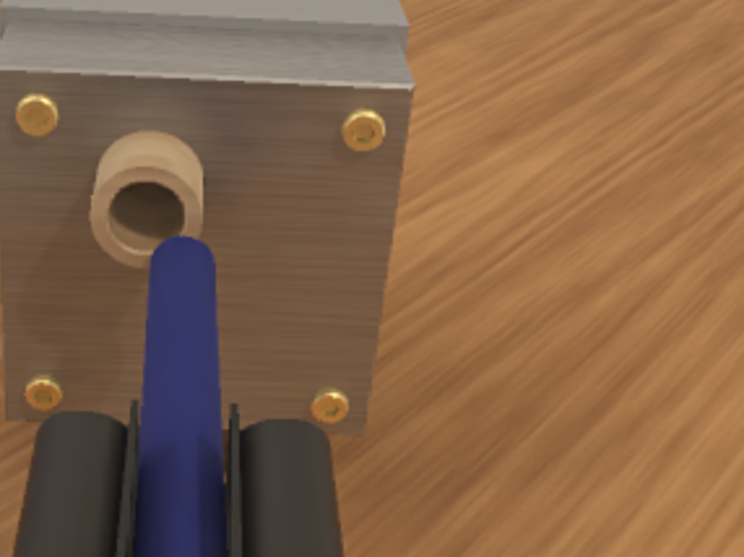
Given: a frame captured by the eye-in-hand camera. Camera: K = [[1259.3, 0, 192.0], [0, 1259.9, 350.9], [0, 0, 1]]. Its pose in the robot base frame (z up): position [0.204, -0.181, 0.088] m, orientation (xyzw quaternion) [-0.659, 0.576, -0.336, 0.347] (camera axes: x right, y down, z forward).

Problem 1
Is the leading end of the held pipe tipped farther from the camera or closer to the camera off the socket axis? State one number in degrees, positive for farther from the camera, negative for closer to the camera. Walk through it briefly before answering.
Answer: Leading end at x=182, y=265
50 mm back along its center line: x=180, y=538
If it were straight, that would be at x=168, y=554
The difference has a component of 15.8 px closer to the camera
At about 9.27 px/mm, that's 15.8 / 9.27 = 1.7 mm
Its back end leans asin(1.7 / 50) = 2° that way, so its leading end points farther from the camera
So: 2
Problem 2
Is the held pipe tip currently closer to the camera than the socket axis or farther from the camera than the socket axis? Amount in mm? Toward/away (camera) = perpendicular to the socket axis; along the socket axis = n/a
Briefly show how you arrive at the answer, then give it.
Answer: Leading end at x=182, y=265, socket at x=146, y=218
Gap along the axis ≈ 1.2 mm
Pushed straight in, it lands at x=182, y=260
Its miss has a component of 39.2 px farther from the camera
Scale that way ≈ 7.7 px/mm
Offset = 39.2 / 7.7 = 5.1 mm
So: 5.1 mm farther
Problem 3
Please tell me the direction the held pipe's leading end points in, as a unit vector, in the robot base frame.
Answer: [0.99, 0.11, -0.03]
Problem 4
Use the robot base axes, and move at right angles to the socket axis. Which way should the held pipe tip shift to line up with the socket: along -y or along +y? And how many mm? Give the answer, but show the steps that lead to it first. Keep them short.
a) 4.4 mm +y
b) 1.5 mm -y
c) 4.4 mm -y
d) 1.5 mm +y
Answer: Move right ≈ -4.6 mm, along [0.09, -0.99, -0.04]
Move farther from the camera ≈ -5.1 mm, along [0.00, 0.04, -1.00]
y: -4.6 × -0.99 + -5.1 × 0.04 = 4.4 mm
So: a
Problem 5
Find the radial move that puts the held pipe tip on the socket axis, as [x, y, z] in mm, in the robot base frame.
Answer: [-0.4, 4.4, 5.3]
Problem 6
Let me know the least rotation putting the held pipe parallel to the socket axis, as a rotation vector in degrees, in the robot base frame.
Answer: [0, -2, -1]
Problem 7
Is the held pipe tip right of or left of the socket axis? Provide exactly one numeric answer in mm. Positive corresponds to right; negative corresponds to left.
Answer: 4.6
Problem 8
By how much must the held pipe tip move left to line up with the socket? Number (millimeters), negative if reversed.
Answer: 4.6
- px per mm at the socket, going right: 8.7
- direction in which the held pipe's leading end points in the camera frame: [0.00, -0.51, 0.86]
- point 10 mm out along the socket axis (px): x=141, y=259
